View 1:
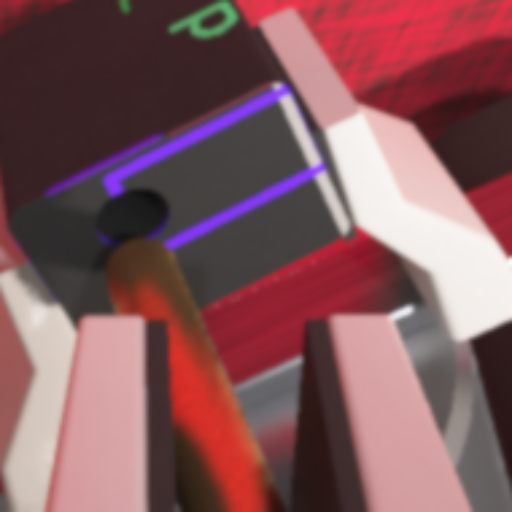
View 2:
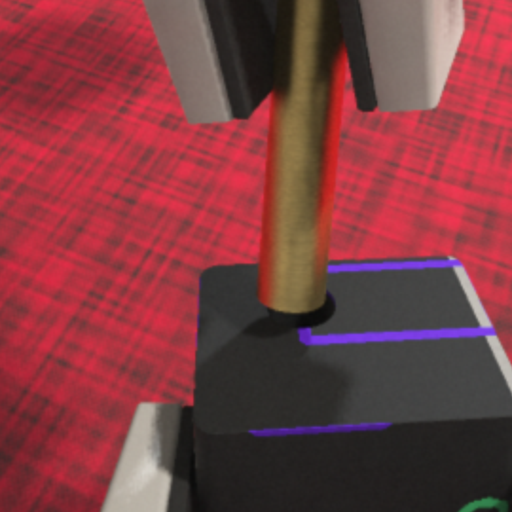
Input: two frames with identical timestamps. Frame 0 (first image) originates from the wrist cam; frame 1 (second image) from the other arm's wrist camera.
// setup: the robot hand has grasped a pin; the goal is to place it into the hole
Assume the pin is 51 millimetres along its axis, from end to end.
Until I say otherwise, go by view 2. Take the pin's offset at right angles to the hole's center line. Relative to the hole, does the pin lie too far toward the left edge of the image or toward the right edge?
It lies too far toward the left edge.
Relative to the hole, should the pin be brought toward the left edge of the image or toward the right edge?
It should be brought toward the right edge.
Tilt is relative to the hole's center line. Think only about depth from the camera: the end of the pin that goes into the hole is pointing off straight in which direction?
Toward the camera
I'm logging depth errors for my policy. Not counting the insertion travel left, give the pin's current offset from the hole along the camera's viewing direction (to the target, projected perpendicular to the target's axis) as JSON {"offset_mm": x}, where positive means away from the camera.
{"offset_mm": -3}
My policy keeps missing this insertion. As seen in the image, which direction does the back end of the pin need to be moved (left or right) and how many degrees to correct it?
Left, 3.8 degrees
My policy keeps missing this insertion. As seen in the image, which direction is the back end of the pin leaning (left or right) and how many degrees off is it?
Right, 3.8 degrees
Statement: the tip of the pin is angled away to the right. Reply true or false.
false
